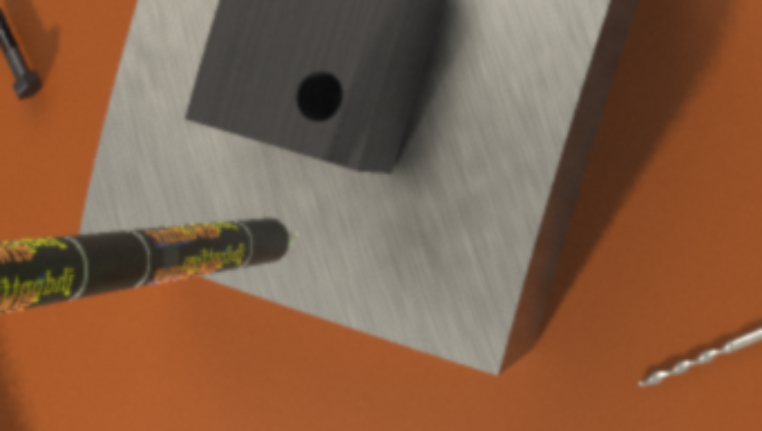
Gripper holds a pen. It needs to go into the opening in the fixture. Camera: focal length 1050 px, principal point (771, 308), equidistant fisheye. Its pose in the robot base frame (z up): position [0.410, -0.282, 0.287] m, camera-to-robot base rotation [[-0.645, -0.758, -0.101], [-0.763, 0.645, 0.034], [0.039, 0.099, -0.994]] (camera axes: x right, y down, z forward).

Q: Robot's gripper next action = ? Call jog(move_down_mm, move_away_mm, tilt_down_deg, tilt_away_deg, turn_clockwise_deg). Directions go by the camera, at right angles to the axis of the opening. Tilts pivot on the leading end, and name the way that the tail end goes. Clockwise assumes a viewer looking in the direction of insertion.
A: jog(-30.8, -2.2, -1, -1, 0)

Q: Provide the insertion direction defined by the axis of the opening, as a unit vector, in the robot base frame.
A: [0.00, 0.00, -1.00]

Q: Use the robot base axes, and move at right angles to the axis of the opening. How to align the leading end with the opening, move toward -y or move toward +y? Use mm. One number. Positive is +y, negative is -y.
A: -23.8

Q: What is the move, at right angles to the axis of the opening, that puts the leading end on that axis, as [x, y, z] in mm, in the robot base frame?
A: [19.7, -23.8, 0.0]

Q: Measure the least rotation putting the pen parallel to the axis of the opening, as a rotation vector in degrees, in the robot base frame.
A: [1, 0, 0]

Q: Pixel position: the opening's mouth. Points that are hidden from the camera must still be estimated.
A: (319, 96)

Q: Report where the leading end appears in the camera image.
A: (297, 236)

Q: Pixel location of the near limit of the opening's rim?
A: (342, 97)

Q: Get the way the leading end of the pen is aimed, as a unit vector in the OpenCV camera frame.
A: [-0.03, -0.11, 0.99]

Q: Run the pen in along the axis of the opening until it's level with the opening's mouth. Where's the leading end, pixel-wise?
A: (297, 236)
